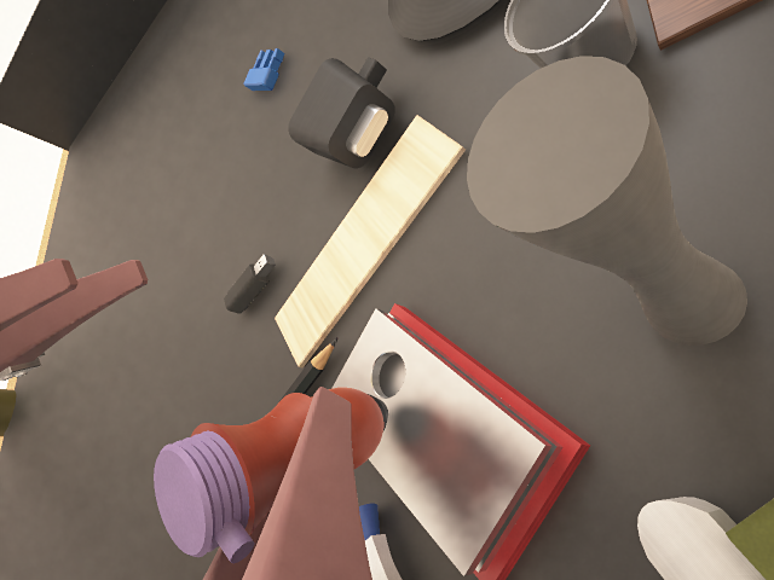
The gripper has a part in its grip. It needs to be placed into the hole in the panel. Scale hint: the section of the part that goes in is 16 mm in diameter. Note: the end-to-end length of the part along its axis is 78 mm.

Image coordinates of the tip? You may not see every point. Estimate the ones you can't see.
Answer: (379, 411)

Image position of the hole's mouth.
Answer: (387, 374)

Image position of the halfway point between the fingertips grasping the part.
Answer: (304, 430)

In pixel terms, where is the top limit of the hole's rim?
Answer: (391, 351)

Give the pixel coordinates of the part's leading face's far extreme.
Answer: (370, 409)

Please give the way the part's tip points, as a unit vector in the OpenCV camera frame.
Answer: [0.64, -0.10, 0.76]

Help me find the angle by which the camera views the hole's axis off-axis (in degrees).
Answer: 43°

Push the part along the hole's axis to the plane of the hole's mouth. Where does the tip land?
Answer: (389, 412)

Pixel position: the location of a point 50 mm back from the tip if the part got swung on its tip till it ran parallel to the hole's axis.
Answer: (267, 396)

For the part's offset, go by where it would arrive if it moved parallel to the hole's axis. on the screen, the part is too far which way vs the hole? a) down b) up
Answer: a

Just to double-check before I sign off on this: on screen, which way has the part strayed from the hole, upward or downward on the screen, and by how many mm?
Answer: Downward, 14 mm

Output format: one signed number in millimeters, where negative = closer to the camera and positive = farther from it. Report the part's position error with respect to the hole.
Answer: -5

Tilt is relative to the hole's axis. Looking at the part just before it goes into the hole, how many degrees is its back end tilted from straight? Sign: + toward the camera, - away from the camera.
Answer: +3°

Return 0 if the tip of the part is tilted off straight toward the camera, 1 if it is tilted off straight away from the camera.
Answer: 1

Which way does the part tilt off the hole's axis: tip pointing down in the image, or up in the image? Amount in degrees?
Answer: Up, 22°

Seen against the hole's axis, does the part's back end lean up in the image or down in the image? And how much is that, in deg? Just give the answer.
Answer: Down, 22°
